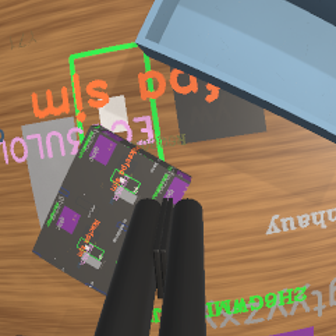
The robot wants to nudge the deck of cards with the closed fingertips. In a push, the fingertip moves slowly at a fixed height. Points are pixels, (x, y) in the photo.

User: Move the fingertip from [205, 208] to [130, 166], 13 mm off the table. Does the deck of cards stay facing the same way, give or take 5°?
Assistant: No
